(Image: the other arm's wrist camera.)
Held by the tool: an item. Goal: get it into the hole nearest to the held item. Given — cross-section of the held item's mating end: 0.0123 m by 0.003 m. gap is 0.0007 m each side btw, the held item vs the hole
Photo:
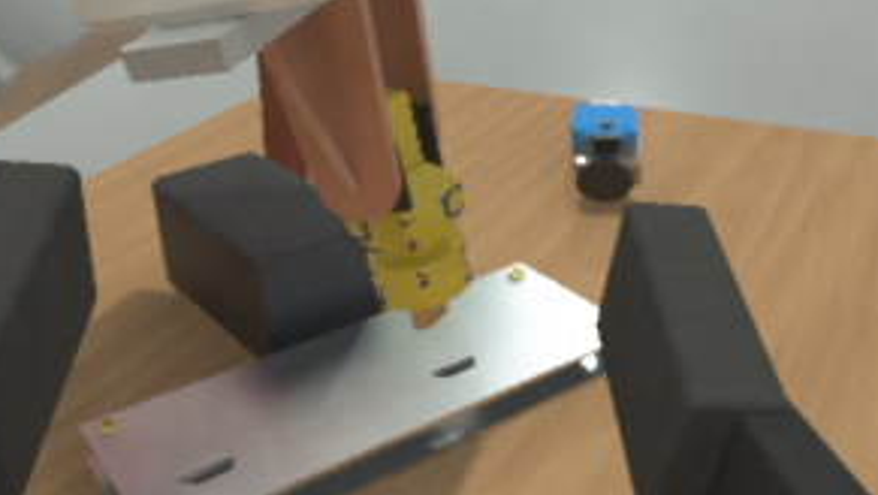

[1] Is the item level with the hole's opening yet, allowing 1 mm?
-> No
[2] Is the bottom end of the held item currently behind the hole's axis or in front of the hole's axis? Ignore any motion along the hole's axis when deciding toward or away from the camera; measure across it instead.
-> In front
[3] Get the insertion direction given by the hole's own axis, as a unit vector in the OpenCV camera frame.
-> [0.03, 0.89, 0.45]
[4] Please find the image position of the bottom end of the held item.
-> [434, 318]
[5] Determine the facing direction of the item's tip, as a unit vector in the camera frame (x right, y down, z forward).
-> [0.22, 0.87, 0.44]
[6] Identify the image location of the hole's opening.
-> [456, 368]
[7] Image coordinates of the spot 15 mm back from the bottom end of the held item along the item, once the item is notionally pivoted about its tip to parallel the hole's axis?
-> [433, 263]
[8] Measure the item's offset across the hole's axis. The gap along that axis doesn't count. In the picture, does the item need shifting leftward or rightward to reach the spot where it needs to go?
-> It needs shifting rightward.
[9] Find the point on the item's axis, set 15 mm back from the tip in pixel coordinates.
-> [420, 264]
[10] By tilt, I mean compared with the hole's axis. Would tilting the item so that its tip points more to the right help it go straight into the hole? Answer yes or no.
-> no
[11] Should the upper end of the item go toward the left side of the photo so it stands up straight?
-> No
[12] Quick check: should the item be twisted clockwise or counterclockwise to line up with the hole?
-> clockwise
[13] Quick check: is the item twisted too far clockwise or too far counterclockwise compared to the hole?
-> counterclockwise
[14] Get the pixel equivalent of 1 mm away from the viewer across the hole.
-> 2.2
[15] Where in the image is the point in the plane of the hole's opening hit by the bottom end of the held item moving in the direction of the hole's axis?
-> [437, 390]
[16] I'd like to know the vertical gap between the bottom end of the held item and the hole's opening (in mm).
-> 21 mm
